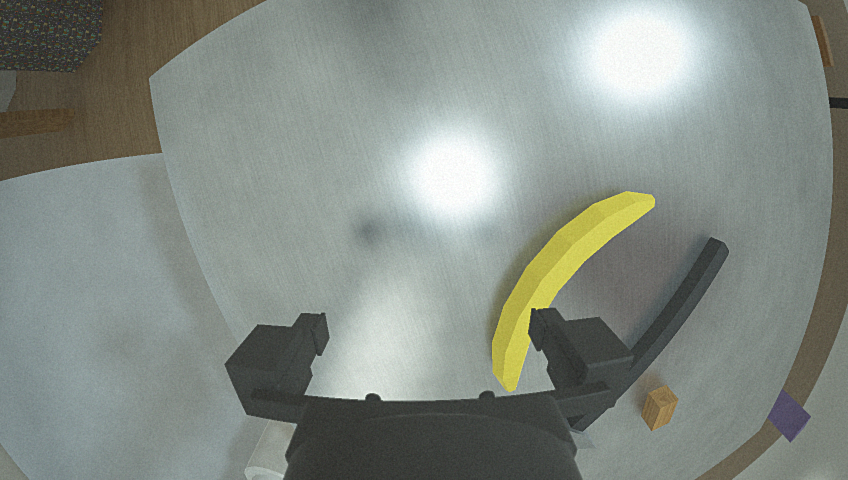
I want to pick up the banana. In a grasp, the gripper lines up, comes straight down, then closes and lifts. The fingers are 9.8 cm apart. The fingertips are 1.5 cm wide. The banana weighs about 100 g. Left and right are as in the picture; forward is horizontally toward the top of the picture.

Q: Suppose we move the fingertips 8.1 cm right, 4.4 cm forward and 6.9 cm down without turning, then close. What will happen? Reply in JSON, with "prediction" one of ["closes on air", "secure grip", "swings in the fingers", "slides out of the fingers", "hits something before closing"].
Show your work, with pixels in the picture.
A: Open fingertips: (477, 208) and (608, 208)
Their height above the table: 0.9 cm
Way in: a finger hits the banana at (619, 223).
Answer: {"prediction": "hits something before closing"}
